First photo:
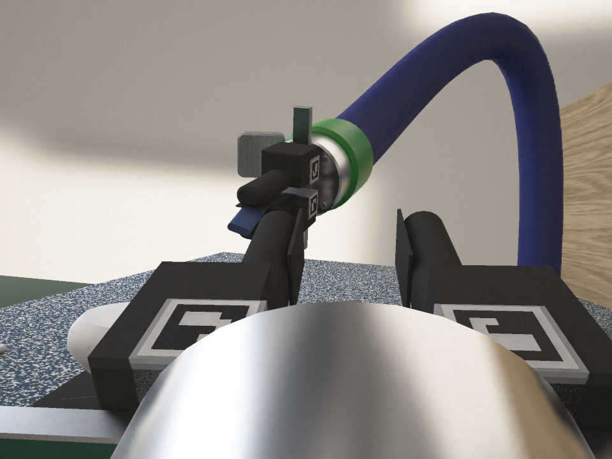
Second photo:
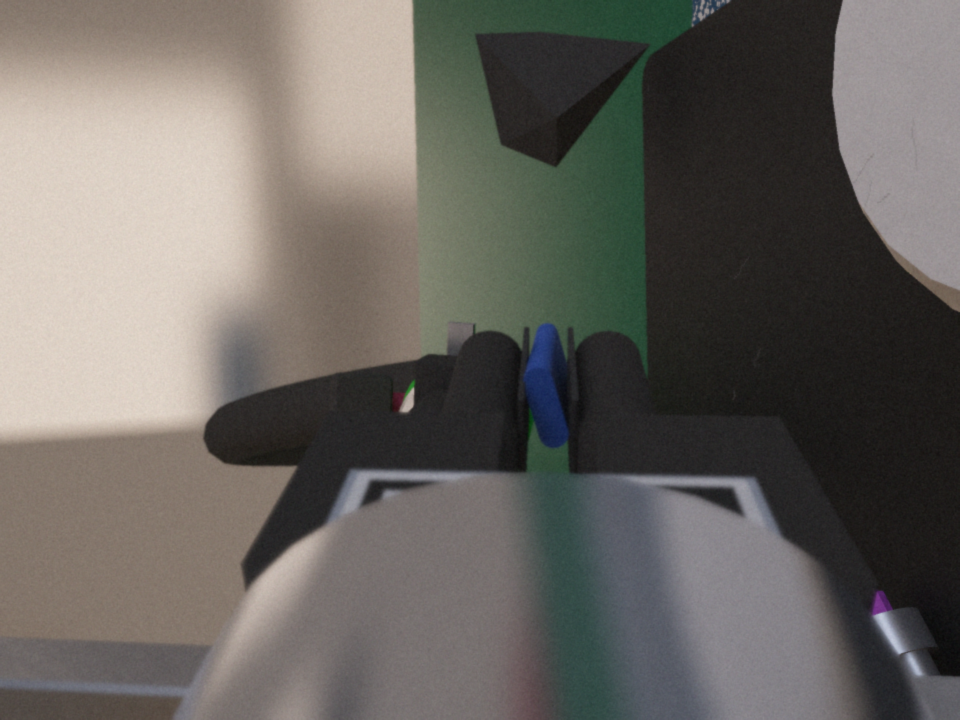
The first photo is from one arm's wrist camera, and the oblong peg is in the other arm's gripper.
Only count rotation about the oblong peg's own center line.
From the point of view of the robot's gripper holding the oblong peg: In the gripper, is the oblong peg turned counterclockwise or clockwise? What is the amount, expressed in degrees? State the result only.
Counterclockwise, 16 degrees

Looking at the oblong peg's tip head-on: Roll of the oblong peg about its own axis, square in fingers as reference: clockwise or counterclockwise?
Clockwise
